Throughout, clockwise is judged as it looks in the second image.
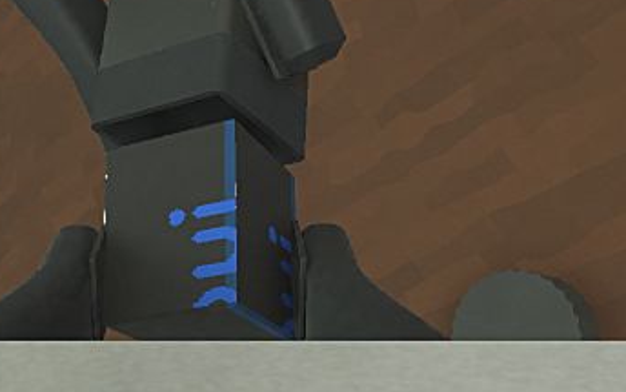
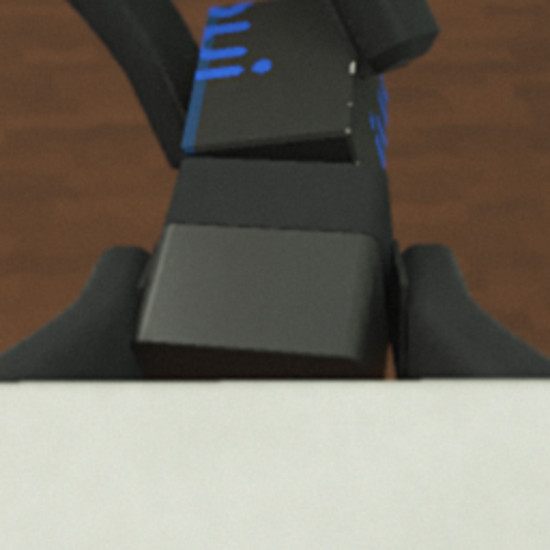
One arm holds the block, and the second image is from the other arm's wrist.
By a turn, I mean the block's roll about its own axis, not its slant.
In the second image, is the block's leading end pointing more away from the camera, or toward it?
toward
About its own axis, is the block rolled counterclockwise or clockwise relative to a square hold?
clockwise
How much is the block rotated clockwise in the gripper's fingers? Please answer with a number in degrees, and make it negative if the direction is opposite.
26
